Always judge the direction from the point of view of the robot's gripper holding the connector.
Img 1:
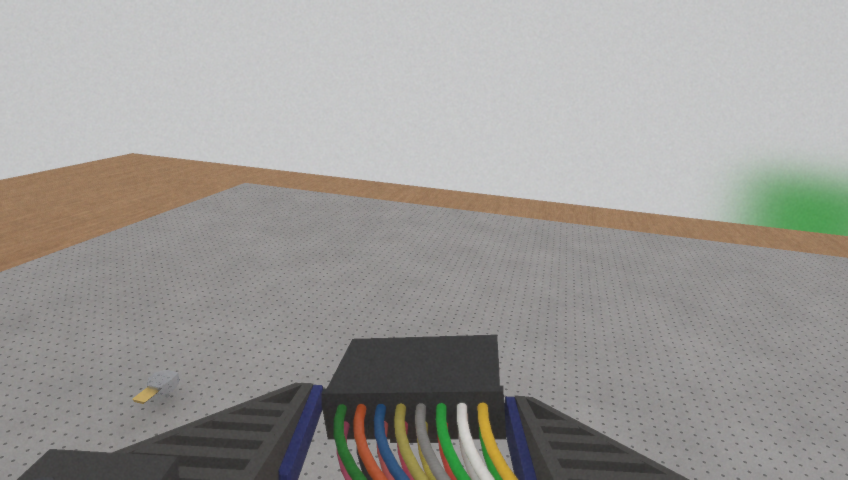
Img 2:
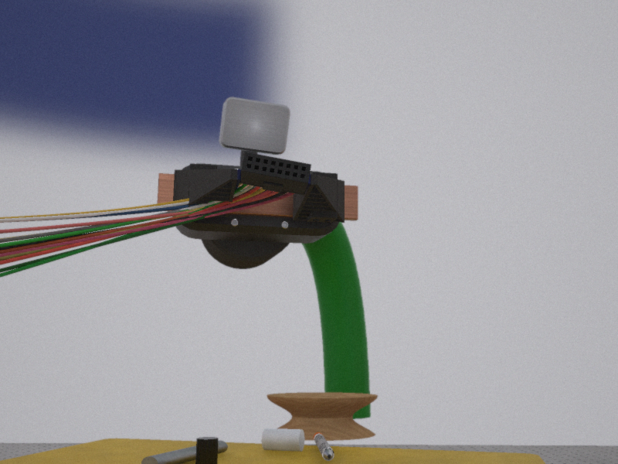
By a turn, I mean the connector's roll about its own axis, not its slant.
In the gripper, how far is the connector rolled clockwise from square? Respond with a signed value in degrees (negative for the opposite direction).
-8.8
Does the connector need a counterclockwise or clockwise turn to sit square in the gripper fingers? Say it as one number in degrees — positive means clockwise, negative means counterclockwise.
8.8
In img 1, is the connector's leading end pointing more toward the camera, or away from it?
away
